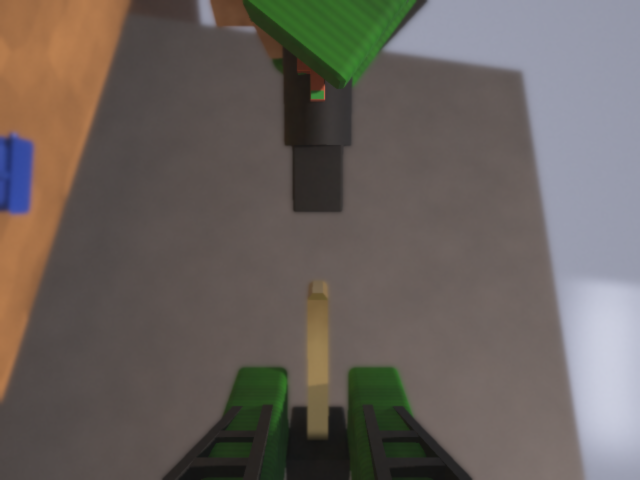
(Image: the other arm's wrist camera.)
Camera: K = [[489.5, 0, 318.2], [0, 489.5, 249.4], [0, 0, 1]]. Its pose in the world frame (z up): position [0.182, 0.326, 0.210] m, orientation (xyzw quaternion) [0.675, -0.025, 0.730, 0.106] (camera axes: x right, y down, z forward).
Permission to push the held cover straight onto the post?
Yes. It's lined up and straight, so slide it straight on.

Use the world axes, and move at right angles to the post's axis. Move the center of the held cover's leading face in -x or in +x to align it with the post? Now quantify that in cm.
0.00 cm

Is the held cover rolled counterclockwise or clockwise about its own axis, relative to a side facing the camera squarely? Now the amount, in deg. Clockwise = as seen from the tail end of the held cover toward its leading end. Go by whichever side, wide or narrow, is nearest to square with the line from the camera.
0 deg

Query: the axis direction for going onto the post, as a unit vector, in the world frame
[0.00, -0.99, 0.12]

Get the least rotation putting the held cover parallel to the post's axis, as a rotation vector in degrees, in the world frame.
[0, 0, 0]

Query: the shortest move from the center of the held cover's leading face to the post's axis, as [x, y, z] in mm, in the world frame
[0.0, 0.0, 0.0]

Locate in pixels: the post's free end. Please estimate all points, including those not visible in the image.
[317, 286]

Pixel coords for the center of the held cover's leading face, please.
[317, 207]

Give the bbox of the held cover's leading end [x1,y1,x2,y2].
[292, 203, 343, 212]

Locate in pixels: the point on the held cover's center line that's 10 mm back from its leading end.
[317, 147]

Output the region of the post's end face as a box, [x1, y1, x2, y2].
[312, 280, 323, 293]

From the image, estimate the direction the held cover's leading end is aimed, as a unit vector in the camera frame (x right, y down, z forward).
[0.00, 0.98, 0.19]

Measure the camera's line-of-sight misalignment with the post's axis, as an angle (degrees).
75

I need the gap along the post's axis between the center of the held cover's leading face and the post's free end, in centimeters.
1.38

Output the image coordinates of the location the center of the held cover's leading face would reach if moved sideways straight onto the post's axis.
[317, 207]

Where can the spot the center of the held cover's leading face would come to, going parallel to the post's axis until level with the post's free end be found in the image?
[317, 286]
